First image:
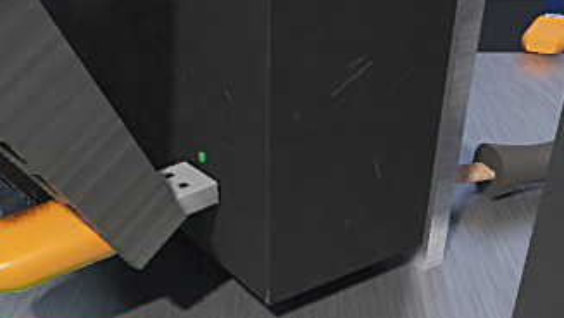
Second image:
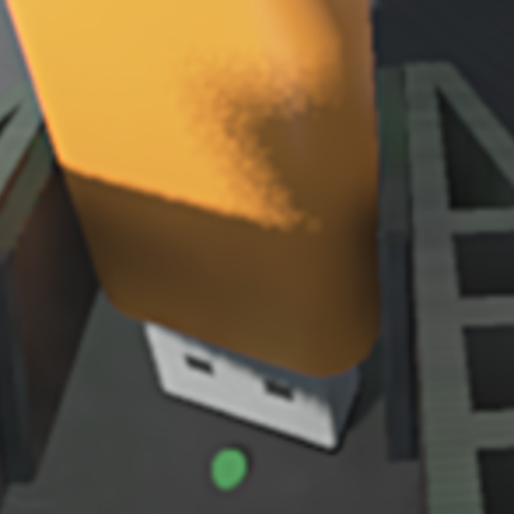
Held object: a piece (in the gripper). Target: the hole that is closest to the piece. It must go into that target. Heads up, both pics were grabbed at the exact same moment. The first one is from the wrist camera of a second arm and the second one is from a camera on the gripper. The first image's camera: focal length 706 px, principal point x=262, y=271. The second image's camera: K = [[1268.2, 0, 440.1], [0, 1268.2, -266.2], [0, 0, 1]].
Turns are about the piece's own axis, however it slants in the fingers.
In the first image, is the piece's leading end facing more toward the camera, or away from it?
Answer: Away
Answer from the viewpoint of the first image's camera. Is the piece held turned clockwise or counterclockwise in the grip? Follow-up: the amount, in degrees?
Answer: 20.8° clockwise
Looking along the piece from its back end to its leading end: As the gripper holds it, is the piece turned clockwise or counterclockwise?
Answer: Clockwise
